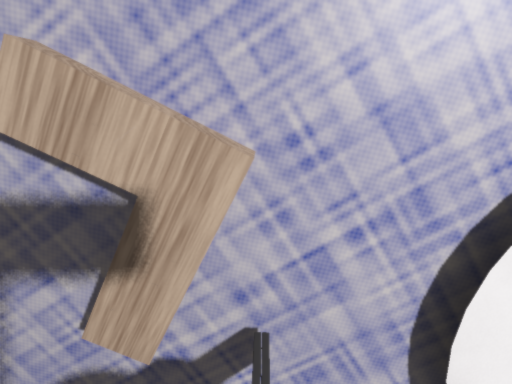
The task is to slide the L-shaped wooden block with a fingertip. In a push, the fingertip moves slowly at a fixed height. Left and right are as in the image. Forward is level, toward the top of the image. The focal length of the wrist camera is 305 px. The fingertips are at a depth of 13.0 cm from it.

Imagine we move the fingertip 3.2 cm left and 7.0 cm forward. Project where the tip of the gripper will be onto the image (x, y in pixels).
[173, 191]

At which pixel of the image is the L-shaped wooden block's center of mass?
[139, 208]

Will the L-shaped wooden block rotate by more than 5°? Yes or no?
Yes

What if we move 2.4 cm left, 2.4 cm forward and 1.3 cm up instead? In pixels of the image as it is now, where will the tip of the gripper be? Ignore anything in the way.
[195, 323]

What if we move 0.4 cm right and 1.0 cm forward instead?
[271, 330]

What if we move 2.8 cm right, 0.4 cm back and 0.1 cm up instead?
[326, 360]
